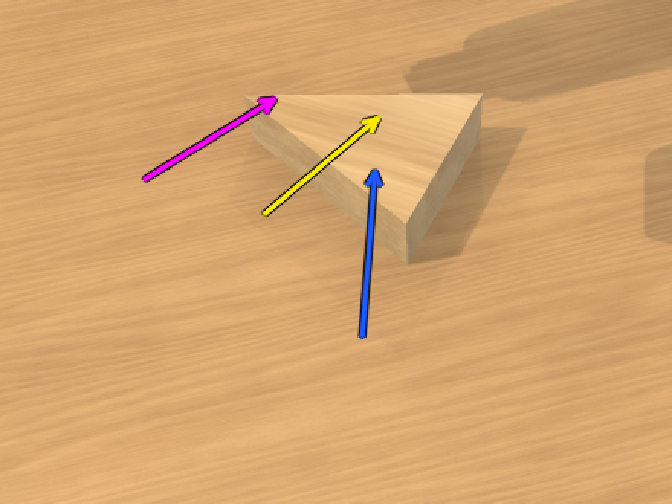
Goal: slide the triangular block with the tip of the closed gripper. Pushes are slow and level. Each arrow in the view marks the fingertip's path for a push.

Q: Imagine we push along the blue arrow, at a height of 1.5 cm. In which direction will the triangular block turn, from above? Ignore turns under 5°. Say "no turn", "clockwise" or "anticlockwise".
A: anticlockwise
